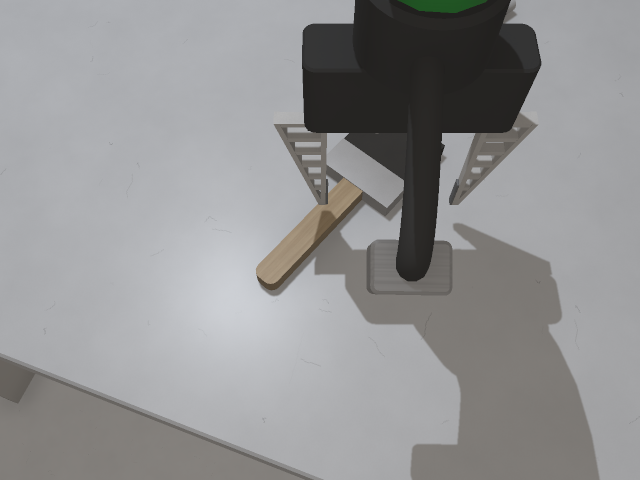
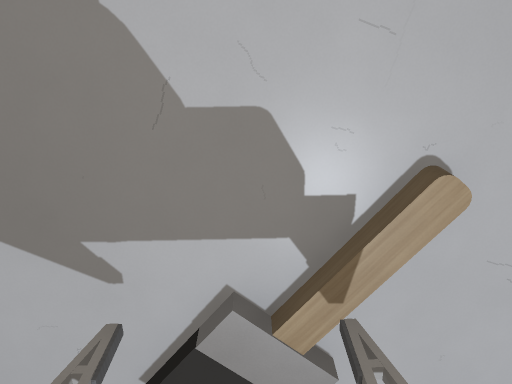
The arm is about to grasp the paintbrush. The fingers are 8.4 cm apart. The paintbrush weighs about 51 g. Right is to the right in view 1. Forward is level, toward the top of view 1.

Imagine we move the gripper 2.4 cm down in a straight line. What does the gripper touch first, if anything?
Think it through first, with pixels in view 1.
Path of the gripper's tip: [388, 201] to [385, 217]
Height above the table: 2.3 cm to 0.0 cm
After 1.2 cm, a finger hits the paintbrush at [327, 212].
Answer: The paintbrush
